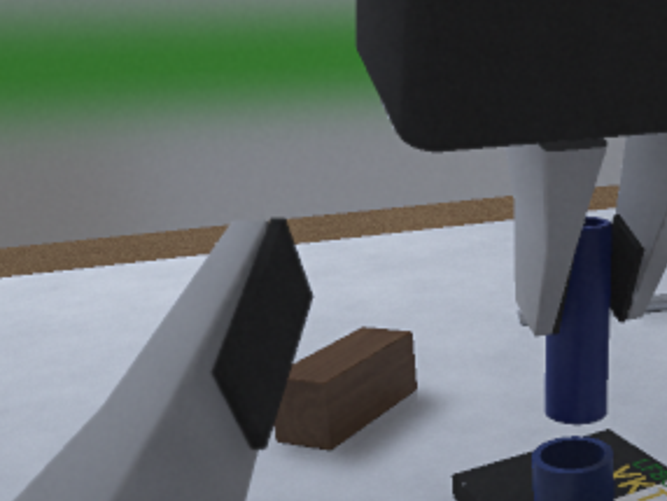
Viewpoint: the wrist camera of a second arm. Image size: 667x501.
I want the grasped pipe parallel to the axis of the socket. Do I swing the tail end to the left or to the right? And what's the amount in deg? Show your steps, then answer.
Tip at (576, 411)
30 mm back along its center line: (578, 300)
If it were straight, that would be at (571, 300)
The difference has a component of 6.2 px to the right
At about 3.99 px/mm, that's 6.2 / 3.99 = 1.6 mm
Its tail end leans asin(1.6 / 30) = 3° that way, so its tip points to the left
So: 3° left
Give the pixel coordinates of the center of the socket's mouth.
(572, 454)
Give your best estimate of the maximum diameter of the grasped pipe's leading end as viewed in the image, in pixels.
62
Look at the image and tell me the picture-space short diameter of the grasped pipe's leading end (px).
25
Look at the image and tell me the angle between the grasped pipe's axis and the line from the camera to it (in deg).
67
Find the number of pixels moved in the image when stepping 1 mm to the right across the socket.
3.8
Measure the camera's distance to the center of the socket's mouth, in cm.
23.8 cm
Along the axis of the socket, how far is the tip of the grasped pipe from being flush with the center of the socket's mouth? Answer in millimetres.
11.2 mm
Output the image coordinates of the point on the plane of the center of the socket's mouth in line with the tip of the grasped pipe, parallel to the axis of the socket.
(577, 451)
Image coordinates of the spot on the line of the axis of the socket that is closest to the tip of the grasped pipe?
(570, 414)
